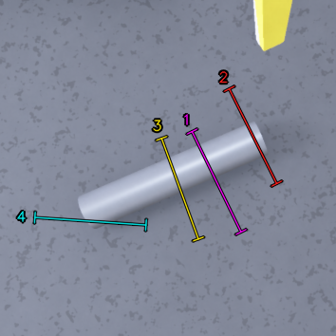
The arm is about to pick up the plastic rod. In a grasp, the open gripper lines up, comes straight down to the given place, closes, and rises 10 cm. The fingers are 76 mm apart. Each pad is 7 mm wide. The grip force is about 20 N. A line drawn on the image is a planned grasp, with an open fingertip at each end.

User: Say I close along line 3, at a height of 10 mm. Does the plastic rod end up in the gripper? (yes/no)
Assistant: yes
